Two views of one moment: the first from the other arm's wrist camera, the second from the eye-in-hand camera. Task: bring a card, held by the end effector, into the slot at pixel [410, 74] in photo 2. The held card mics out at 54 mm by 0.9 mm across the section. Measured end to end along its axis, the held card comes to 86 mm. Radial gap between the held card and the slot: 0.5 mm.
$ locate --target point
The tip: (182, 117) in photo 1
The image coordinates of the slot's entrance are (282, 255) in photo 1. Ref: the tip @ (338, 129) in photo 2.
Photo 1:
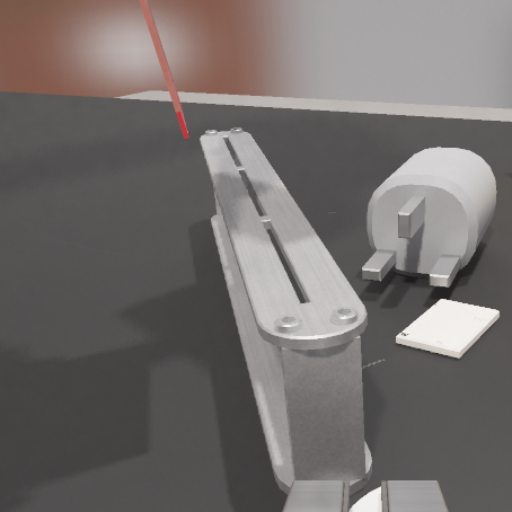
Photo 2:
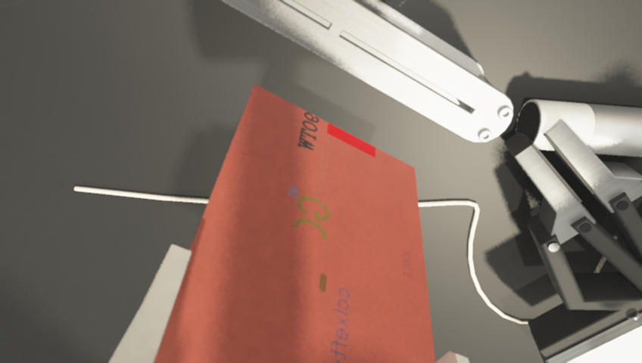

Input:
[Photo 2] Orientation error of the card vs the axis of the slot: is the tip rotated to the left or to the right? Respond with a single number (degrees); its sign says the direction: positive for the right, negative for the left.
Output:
+7
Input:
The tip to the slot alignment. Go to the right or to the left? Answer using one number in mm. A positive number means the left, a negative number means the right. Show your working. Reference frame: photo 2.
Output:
Tip at (338, 129), slot at (410, 74)
Gap along the axis ≈ 28.8 mm
Pushed straight in, it lands at (335, 90)
Its miss has a component of 76.5 px to the left
Scale that way ≈ 2.97 px/mm
Offset = 76.5 / 2.97 = 25.8 mm
So: -25.8
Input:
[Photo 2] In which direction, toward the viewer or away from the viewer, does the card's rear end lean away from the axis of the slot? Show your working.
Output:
Tip at (338, 129)
50 mm back along its center line: (324, 271)
If it were straight, that would be at (347, 247)
The difference has a component of 21.3 px away from the viewer
At about 3.72 px/mm, that's 21.3 / 3.72 = 5.7 mm
Its rear end leans asin(5.7 / 50) = 7° that way, so its tip points toward the viewer
So: away
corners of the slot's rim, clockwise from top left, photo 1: (262, 221), (269, 220), (310, 300), (300, 302)
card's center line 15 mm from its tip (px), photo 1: (159, 47)
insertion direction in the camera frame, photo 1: [0.03, 0.89, 0.46]
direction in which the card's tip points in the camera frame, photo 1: [0.20, 0.85, 0.49]
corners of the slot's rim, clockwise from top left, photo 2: (343, 31), (474, 109), (470, 113), (340, 36)
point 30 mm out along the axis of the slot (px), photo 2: (429, 112)
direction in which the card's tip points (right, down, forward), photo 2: [0.09, -0.68, 0.73]
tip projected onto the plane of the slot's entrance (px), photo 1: (199, 238)
